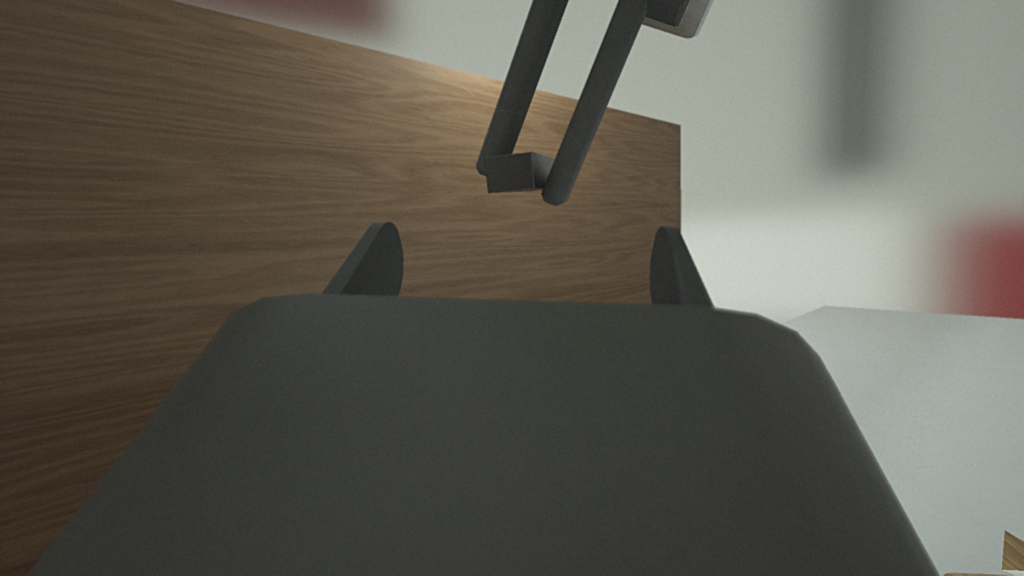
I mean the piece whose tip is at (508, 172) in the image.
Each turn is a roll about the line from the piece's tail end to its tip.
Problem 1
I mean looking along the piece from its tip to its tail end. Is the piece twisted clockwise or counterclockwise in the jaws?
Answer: counterclockwise
